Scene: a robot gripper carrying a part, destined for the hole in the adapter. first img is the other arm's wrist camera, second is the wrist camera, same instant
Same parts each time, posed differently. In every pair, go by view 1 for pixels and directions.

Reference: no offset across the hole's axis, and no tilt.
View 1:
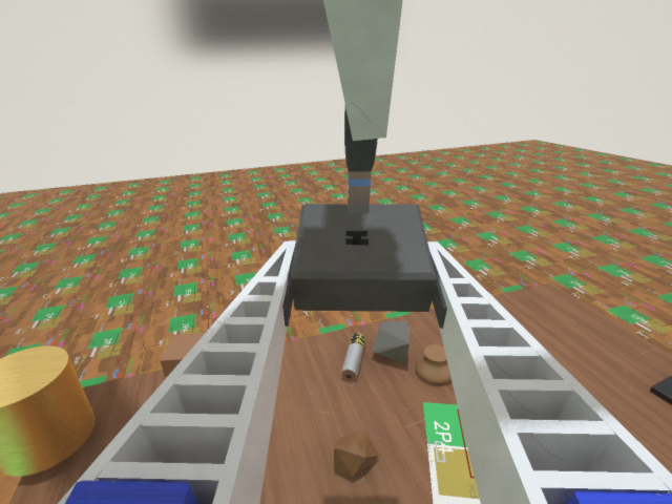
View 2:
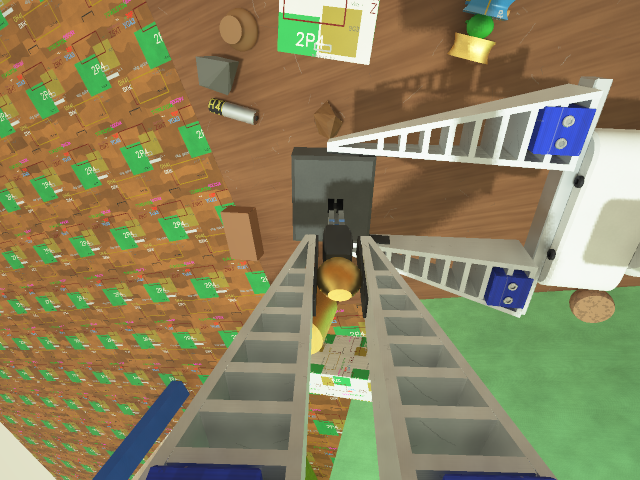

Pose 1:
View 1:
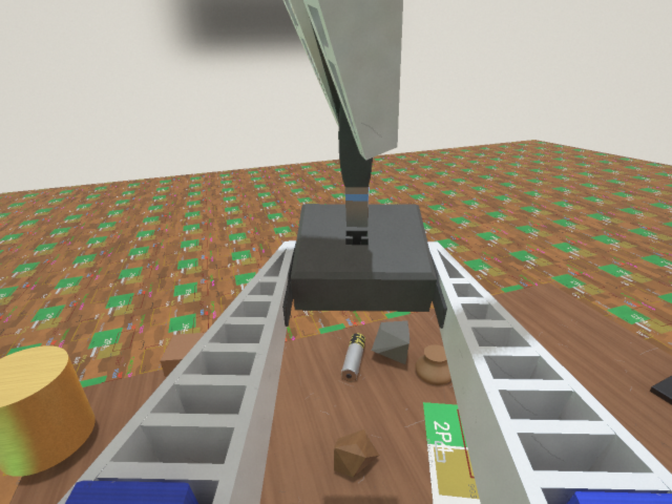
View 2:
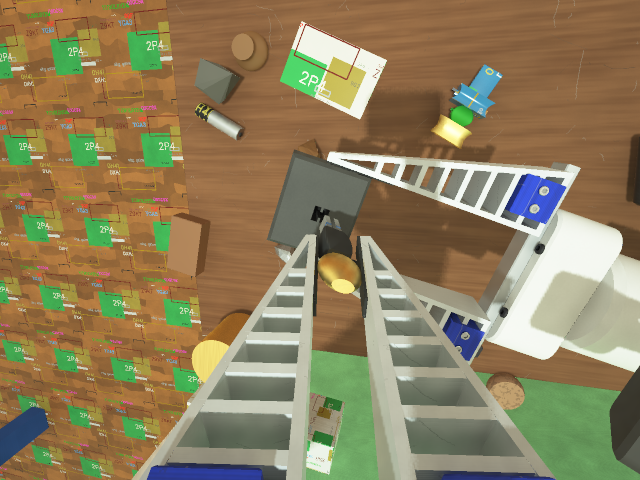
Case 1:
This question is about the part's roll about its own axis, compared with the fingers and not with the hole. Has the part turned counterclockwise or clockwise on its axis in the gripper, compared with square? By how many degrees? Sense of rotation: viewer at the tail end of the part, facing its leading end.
Clockwise, 22°
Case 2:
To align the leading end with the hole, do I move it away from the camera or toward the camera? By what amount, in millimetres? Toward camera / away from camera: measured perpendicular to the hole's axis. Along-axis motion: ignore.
Away, 3 mm
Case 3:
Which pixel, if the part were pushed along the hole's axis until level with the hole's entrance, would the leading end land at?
(356, 244)
